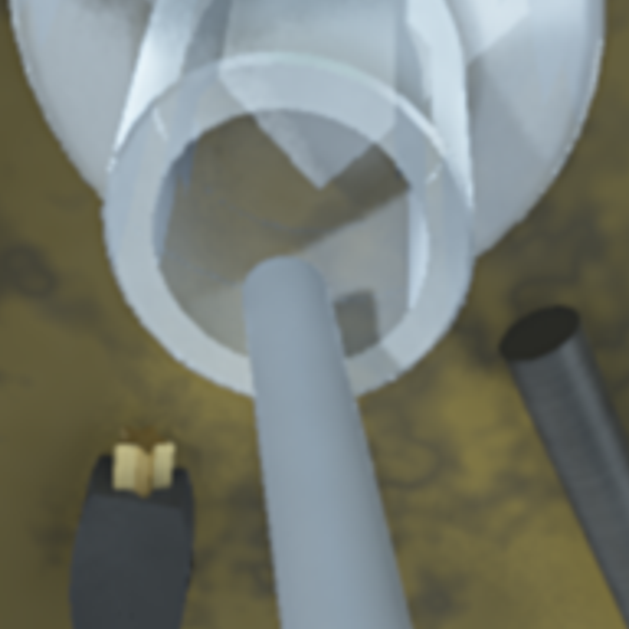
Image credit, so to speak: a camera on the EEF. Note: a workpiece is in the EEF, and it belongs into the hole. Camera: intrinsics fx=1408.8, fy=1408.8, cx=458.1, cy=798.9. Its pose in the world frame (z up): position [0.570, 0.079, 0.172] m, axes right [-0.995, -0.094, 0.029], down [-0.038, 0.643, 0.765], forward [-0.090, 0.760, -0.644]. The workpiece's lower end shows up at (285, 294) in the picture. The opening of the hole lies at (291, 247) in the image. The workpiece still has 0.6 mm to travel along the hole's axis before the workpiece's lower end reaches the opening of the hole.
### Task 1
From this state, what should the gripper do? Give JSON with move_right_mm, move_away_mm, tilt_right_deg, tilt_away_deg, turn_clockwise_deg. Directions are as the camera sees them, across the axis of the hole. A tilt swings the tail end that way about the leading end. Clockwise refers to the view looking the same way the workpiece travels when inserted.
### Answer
{"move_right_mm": 0.1, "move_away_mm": -2.7, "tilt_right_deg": -10, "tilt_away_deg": -4, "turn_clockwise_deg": 0}
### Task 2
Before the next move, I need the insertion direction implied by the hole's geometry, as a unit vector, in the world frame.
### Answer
[0.00, 0.00, -1.00]
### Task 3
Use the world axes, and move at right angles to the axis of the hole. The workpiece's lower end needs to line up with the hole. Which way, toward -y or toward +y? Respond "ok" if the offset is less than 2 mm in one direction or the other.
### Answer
-y
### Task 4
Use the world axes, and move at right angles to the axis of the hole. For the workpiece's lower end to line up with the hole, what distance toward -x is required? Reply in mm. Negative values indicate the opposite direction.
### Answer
0.3
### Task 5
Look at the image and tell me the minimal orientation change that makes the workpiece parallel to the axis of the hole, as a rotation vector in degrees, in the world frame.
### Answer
[5, 9, 0]
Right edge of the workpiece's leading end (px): (327, 296)
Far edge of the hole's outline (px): (279, 366)
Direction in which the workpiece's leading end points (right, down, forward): [-0.18, -0.82, 0.55]
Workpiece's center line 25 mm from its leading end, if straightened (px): (259, 563)
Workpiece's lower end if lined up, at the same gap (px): (290, 253)
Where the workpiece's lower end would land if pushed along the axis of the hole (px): (285, 289)
